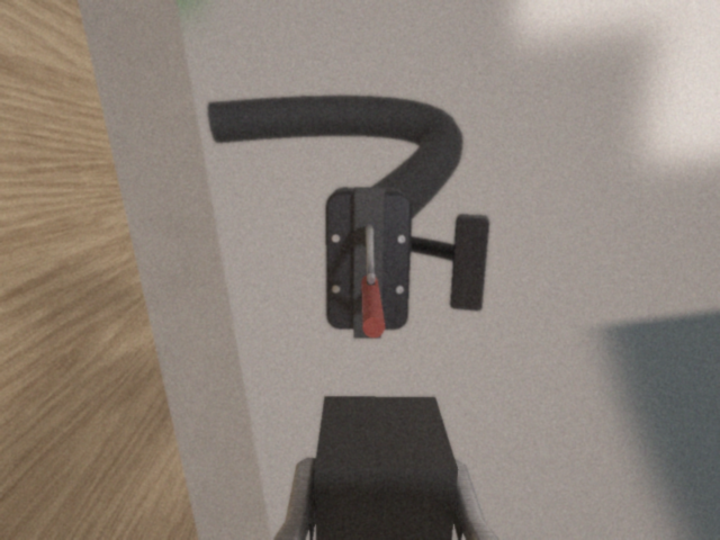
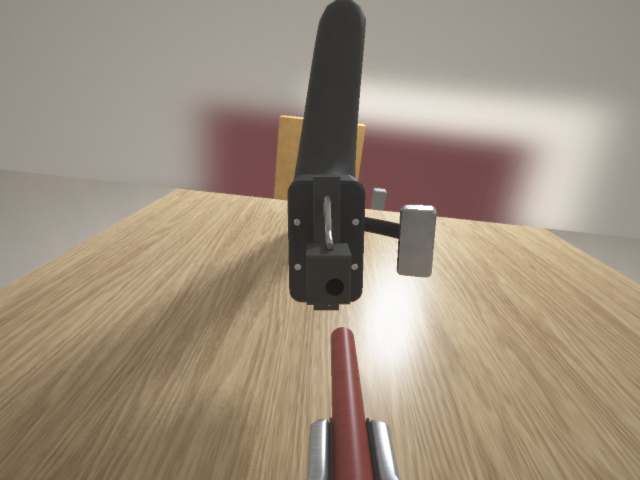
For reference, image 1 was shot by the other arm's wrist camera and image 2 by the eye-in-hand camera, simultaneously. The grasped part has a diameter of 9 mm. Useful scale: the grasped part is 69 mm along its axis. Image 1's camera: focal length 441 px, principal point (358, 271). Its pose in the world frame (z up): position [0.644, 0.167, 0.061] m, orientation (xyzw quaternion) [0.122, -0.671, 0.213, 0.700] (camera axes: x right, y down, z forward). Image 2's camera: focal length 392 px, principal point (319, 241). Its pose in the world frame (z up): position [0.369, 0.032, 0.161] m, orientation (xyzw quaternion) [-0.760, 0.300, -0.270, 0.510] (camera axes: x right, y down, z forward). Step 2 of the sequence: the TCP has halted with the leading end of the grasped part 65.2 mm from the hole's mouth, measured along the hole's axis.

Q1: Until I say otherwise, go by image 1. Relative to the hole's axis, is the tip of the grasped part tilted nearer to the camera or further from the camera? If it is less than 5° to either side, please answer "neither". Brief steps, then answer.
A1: Tip at (374, 327)
50 mm back along its center line: (370, 292)
If it were straight, that would be at (370, 289)
The difference has a component of 2.8 px further from the camera
At about 1.85 px/mm, that's 2.8 / 1.85 = 1.5 mm
Its rear end leans asin(1.5 / 50) = 2° that way, so its tip points nearer to the camera
Answer: neither
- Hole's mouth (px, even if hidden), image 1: (365, 423)
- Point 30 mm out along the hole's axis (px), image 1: (364, 368)
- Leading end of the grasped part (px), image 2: (342, 337)
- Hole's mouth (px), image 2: (334, 287)
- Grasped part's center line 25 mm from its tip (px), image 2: (345, 375)
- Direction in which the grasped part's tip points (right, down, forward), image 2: [0.02, -0.24, 0.97]
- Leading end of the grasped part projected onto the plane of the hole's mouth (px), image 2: (334, 279)
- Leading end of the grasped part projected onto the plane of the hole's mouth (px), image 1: (382, 424)
